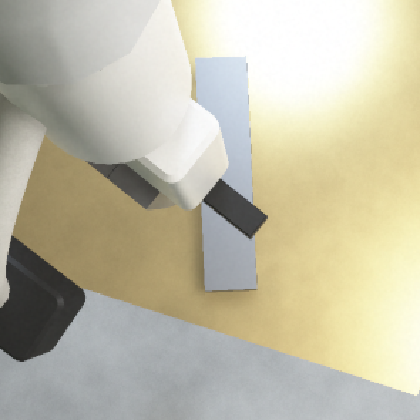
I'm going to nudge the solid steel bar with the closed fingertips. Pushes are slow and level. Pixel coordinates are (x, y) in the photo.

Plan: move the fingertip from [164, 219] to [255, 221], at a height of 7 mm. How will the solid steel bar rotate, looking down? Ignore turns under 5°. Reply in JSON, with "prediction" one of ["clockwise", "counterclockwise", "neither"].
{"prediction": "counterclockwise"}
